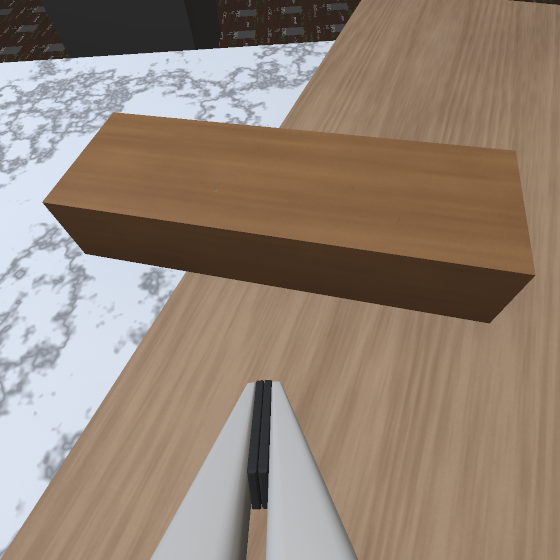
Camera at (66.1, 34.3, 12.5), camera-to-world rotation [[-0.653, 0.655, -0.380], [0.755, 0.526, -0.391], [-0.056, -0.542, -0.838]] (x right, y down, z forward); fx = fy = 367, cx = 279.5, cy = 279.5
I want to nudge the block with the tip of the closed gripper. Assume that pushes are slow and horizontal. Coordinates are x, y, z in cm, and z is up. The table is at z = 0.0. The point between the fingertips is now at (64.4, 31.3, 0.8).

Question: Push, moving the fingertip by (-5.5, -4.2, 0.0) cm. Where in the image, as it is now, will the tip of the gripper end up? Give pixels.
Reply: (279, 228)

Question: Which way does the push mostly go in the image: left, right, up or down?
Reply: up

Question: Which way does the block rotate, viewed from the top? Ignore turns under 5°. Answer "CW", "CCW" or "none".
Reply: none

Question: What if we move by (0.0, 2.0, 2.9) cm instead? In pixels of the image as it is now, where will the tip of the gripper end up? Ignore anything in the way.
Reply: (317, 416)
